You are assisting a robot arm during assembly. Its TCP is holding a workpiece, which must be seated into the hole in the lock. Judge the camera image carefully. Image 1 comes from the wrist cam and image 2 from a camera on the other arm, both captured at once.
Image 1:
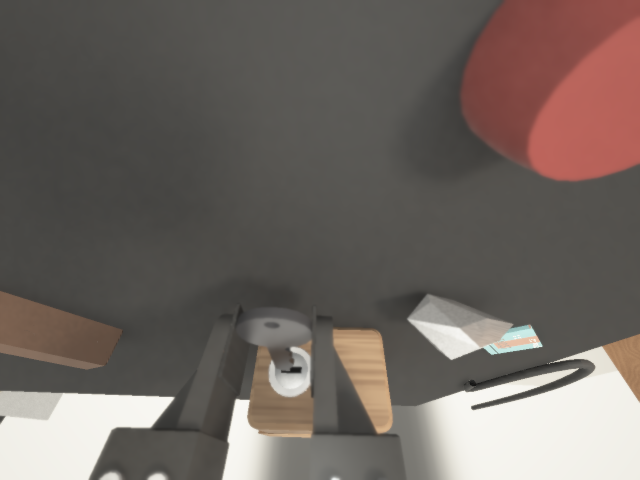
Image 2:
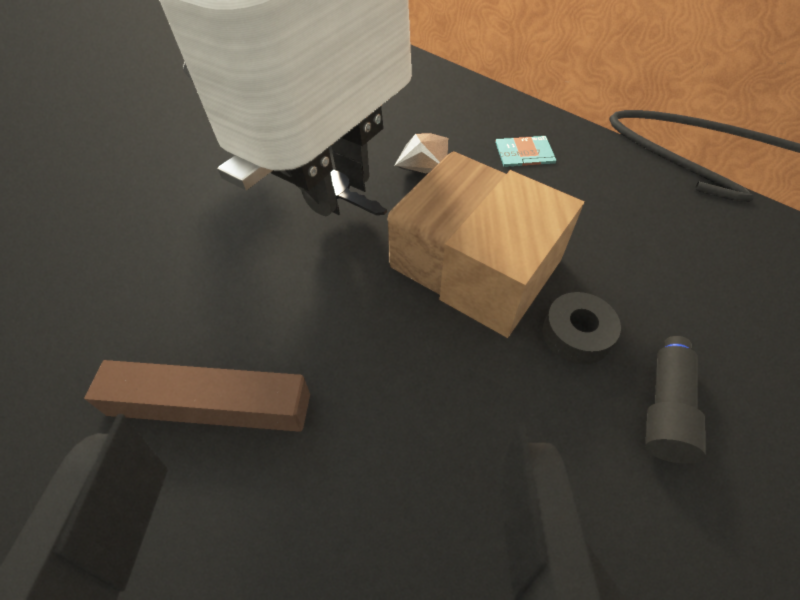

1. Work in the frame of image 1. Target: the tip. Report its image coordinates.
[287, 368]
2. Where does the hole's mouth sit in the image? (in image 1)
[291, 369]
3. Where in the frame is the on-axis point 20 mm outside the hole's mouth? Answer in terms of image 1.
[287, 356]
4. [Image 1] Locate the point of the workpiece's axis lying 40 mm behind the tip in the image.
[273, 324]
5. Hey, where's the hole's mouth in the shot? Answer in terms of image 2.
[403, 222]
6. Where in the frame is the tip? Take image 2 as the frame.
[385, 212]
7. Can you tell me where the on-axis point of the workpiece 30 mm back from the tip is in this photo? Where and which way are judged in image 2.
[339, 189]
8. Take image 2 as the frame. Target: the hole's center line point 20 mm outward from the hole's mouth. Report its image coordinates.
[371, 205]
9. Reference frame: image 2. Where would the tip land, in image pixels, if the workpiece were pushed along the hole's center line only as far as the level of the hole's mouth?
[402, 220]
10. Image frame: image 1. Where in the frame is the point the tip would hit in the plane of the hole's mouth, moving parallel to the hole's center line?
[289, 374]
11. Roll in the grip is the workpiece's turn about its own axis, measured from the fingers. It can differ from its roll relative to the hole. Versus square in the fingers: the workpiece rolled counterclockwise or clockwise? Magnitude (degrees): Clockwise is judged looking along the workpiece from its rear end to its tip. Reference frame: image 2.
0°
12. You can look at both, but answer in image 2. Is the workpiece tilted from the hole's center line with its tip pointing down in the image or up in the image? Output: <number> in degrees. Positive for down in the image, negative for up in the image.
-1
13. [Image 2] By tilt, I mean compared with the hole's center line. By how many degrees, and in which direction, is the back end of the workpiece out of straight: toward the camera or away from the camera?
2°, away from the camera
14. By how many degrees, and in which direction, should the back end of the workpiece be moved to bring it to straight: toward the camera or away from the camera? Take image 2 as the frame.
2°, toward the camera
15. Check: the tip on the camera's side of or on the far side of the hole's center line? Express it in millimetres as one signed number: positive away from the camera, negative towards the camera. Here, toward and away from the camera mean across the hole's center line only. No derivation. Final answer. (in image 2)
-1.7
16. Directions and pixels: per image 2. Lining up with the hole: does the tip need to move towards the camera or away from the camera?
Away
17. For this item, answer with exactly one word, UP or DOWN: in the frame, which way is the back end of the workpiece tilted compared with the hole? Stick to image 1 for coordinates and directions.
UP
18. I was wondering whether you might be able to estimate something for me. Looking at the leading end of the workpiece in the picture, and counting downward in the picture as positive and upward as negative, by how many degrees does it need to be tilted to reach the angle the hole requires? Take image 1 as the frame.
-2°
